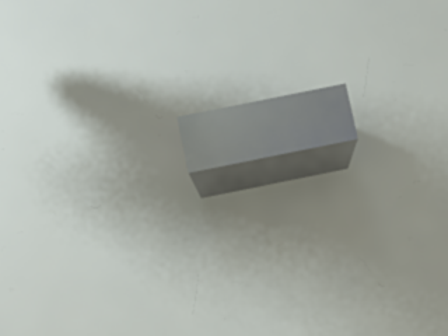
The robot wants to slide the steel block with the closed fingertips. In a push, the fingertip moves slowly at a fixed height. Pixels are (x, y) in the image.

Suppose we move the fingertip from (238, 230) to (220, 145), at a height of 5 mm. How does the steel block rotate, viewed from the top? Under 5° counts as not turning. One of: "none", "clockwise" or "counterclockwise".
clockwise
